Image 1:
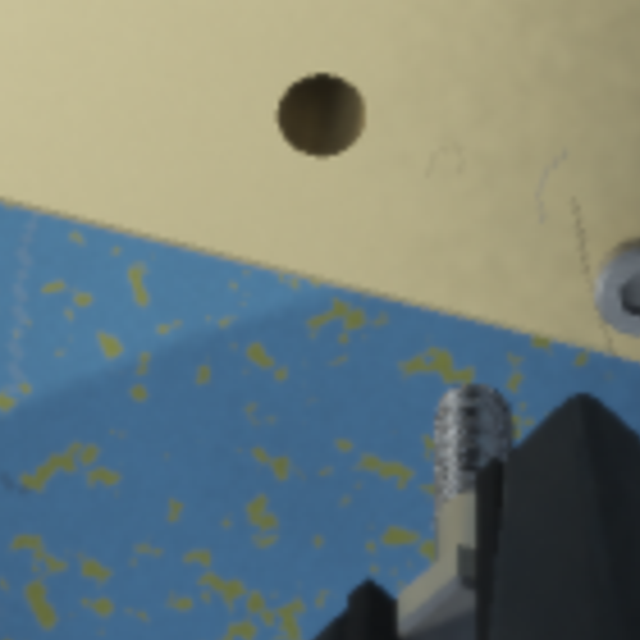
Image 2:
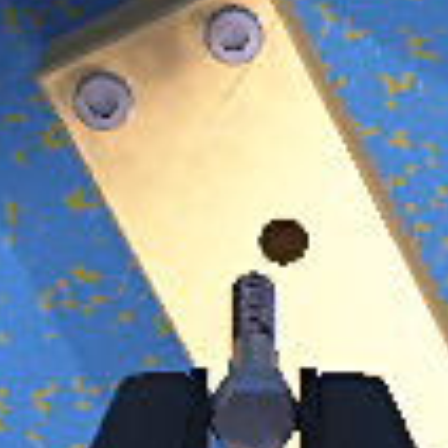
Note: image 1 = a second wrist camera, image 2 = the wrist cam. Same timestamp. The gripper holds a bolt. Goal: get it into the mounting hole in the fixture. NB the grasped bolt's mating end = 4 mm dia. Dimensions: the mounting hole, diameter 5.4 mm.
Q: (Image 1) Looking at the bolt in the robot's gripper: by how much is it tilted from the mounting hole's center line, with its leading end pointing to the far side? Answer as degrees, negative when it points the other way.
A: +3.7
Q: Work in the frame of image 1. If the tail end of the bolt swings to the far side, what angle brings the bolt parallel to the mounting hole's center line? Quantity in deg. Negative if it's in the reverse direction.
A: +3.7
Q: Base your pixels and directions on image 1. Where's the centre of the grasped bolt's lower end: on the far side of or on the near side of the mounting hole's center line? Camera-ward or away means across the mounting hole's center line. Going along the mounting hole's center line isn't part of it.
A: far side
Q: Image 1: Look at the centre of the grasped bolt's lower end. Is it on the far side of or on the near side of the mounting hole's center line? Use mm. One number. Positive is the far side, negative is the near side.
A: +3
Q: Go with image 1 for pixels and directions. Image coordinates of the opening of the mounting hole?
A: (321, 115)
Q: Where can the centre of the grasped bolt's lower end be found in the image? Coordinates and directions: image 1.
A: (473, 417)
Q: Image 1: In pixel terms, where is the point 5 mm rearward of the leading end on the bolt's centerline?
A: (474, 458)
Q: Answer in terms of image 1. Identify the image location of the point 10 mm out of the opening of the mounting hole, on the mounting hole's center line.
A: (326, 180)
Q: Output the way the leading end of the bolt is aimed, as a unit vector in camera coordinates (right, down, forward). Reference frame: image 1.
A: [0.00, -0.35, 0.94]
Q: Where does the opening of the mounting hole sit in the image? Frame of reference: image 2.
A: (283, 241)
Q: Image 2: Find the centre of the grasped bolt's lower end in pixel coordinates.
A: (253, 291)
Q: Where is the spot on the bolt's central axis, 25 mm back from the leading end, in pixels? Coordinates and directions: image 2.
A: (253, 423)
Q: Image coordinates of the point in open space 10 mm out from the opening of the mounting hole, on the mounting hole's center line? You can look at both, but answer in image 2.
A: (285, 269)
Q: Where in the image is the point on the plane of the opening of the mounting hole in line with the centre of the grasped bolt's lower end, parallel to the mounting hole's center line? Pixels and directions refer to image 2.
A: (254, 183)
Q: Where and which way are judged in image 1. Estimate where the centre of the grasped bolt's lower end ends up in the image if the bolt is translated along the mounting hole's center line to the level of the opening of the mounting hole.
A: (433, 144)
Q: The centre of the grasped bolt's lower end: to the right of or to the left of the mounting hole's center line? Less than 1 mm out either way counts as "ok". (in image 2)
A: left
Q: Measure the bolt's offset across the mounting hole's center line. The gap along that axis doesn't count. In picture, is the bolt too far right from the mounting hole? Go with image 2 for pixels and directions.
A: No
